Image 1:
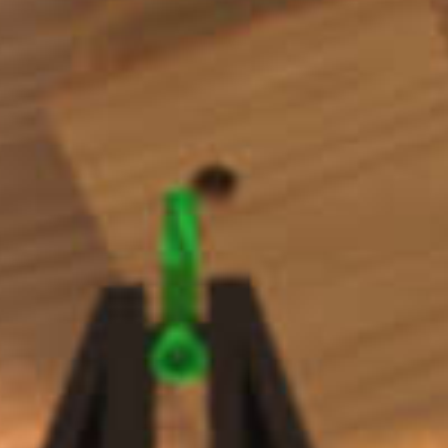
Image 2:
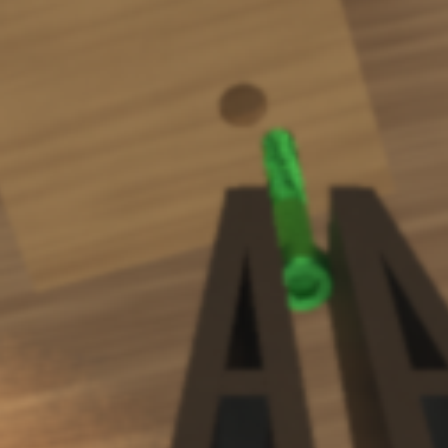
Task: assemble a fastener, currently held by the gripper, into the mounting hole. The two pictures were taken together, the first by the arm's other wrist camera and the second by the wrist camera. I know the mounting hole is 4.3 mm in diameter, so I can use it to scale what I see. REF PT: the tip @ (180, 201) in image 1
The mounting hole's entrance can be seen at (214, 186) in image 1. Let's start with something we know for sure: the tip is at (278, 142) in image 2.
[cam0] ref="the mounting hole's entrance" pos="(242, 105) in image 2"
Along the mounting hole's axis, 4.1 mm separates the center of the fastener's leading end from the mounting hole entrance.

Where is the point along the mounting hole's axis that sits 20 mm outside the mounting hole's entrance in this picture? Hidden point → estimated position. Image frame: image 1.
(209, 332)
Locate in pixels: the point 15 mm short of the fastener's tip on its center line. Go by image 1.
(180, 308)
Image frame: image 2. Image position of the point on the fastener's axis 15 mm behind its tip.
(294, 239)
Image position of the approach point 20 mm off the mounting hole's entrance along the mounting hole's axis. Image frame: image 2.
(269, 228)
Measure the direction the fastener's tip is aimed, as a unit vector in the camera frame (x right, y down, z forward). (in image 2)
[0.00, -0.30, 0.95]
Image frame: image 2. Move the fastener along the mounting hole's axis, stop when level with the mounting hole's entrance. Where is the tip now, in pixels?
(272, 119)
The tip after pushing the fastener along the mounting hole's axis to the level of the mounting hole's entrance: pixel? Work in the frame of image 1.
(182, 174)
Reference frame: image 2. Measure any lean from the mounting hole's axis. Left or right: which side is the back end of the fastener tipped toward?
Left
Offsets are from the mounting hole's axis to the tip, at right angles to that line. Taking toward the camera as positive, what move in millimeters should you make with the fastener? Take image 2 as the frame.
2 mm
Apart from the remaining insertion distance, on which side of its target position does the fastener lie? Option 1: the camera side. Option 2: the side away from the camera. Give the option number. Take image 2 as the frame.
2
